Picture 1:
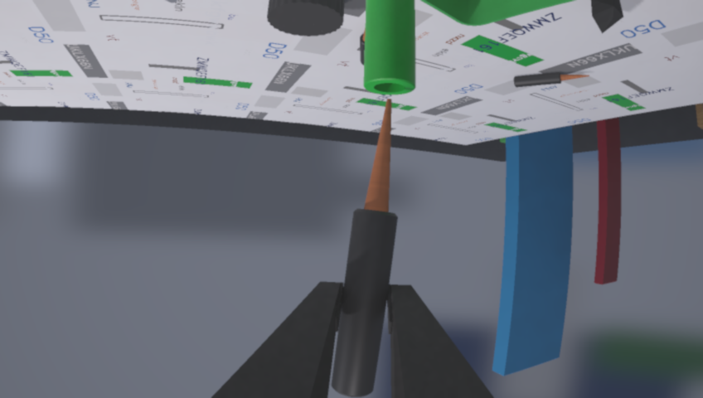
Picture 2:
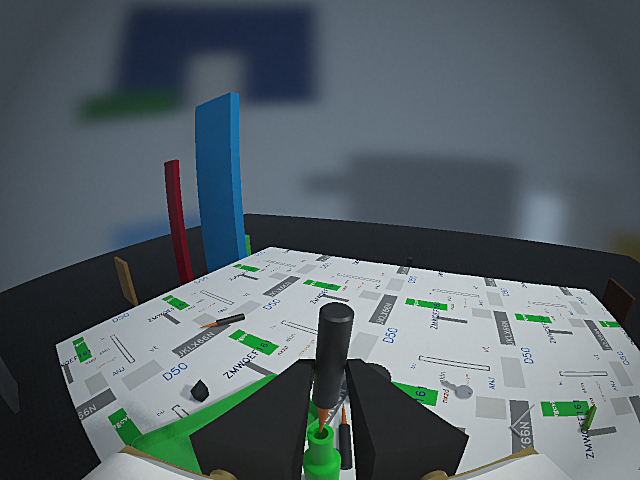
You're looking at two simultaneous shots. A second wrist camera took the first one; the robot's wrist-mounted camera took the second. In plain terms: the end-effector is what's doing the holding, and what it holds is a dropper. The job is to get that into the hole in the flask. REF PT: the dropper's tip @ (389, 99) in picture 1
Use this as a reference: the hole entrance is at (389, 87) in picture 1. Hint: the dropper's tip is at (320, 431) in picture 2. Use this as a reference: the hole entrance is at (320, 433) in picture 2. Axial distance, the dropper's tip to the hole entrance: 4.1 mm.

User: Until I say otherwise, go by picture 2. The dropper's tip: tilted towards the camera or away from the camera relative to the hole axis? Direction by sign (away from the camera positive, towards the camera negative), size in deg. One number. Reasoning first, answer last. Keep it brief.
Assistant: Tip at (320, 431)
50 mm back along its center line: (327, 382)
If it were straight, that would be at (318, 379)
The difference has a component of 2.4 px towards the camera
At about 1.49 px/mm, that's 2.4 / 1.49 = 1.6 mm
Its rear end leans asin(1.6 / 50) = 2° that way, so its tip points away from the camera
Final answer: 2
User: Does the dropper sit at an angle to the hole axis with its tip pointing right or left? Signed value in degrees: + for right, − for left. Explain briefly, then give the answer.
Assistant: Tip at (320, 431)
50 mm back along its center line: (327, 382)
If it were straight, that would be at (318, 379)
The difference has a component of 9.2 px right
At about 2.12 px/mm, that's 9.2 / 2.12 = 4.3 mm
Its rear end leans asin(4.3 / 50) = 5° that way, so its tip points left
Final answer: -5
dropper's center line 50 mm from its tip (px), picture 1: (369, 261)
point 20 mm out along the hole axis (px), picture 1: (388, 150)
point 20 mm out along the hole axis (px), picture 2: (319, 416)
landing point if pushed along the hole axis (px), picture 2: (320, 434)
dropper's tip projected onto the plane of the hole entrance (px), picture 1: (389, 86)
